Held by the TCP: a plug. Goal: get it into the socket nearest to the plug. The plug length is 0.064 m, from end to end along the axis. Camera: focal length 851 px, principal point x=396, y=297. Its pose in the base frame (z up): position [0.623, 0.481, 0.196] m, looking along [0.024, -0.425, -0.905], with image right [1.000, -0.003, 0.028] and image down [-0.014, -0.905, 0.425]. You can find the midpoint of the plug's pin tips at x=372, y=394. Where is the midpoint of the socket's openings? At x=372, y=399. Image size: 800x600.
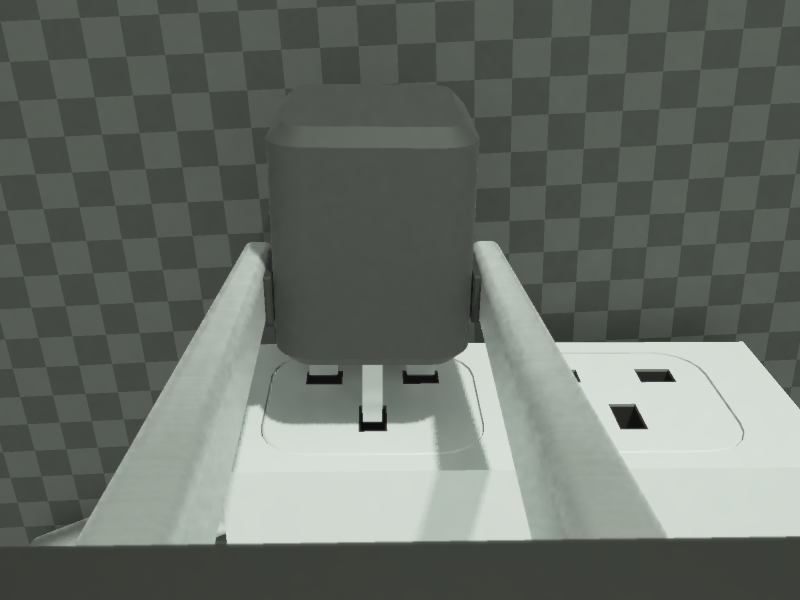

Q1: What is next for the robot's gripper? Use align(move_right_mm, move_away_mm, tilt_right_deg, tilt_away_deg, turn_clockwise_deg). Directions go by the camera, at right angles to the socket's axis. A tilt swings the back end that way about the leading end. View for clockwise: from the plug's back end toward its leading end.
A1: align(0.1, 0.0, 0, 0, 0)
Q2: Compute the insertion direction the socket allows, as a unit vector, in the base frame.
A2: [-0.01, -1.00, 0.00]
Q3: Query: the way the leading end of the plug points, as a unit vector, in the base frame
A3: [-0.02, -1.00, 0.00]
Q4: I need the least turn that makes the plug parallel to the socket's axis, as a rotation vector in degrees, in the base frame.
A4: [0, 0, 0]
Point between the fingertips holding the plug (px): x=372, y=260
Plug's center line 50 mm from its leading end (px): x=372, y=173
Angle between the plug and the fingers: 90°
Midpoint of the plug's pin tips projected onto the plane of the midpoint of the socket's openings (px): x=372, y=399
